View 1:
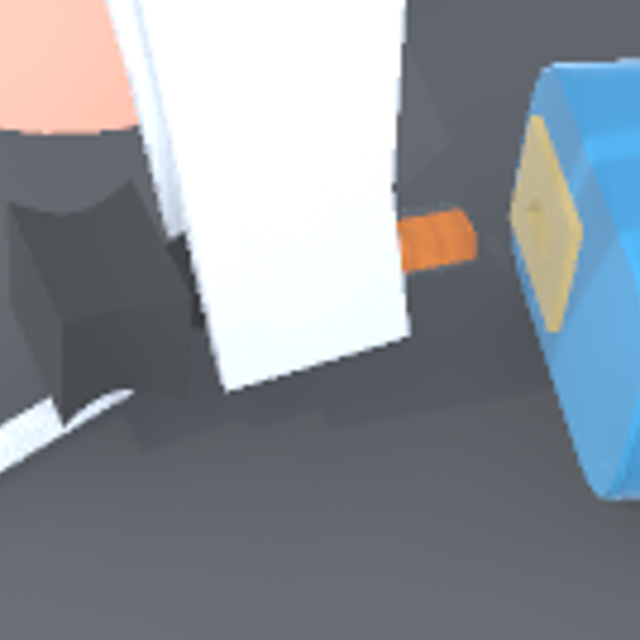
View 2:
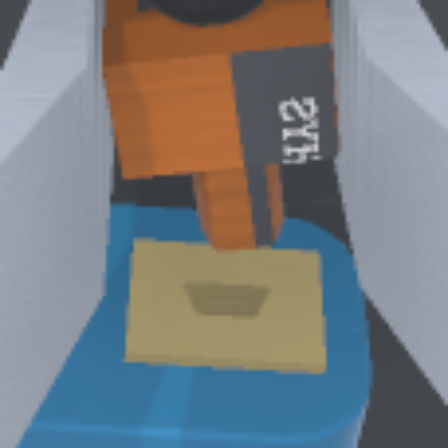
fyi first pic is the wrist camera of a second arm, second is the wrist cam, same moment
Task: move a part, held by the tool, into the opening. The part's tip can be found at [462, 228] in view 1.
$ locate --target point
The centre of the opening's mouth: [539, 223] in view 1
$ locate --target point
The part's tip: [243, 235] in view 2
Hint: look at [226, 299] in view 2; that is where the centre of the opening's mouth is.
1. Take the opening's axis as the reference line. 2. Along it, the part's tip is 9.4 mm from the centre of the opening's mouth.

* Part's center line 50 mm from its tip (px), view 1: [79, 304]
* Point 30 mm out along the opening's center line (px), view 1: [302, 234]
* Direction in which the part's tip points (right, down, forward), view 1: [0.95, -0.20, 0.25]
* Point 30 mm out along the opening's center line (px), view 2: [256, 97]
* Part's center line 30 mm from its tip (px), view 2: [214, 16]
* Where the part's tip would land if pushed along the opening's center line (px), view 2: [234, 293]
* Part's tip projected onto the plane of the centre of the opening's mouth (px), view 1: [536, 224]
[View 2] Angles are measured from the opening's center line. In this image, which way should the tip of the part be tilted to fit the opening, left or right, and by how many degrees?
Left, 11 degrees
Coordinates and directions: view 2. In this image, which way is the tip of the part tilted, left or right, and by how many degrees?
Right, 11 degrees
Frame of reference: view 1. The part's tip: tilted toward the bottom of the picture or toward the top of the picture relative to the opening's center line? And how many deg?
Up, 8°
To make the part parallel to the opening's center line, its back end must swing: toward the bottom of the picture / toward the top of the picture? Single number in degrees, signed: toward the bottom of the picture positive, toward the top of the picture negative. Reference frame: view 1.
-8
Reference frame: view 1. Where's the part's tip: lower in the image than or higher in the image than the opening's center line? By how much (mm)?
Lower, 0.1 mm
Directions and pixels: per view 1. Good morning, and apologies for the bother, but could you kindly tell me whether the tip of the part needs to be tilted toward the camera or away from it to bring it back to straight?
Toward
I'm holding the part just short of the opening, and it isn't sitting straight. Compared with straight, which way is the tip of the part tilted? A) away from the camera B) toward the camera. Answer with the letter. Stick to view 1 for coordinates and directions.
A
